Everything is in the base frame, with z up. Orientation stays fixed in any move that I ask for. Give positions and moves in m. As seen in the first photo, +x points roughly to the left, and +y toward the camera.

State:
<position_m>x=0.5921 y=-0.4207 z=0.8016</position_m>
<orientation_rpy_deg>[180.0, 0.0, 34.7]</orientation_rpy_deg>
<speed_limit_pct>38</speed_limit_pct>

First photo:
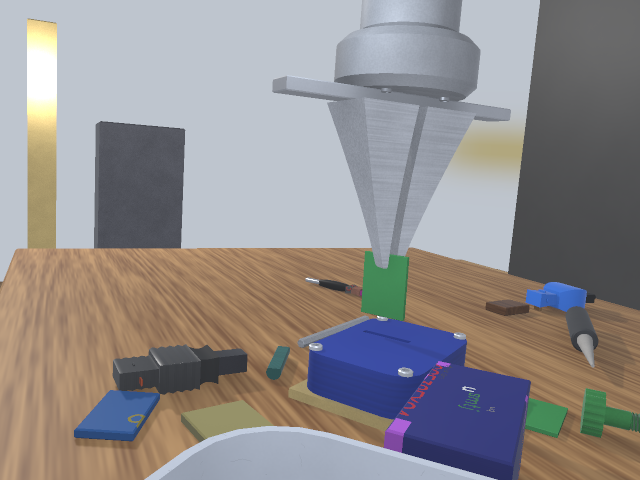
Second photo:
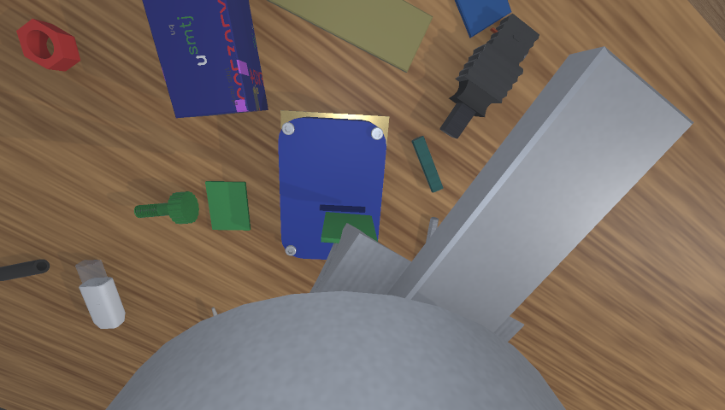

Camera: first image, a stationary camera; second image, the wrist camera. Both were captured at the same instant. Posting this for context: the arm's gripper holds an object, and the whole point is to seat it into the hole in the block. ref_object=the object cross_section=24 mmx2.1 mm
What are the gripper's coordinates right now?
x=0.5921 y=-0.4207 z=0.8016
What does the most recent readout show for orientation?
[180.0, 0.0, 34.7]
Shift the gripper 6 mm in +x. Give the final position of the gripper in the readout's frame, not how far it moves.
x=0.5981 y=-0.4207 z=0.8016
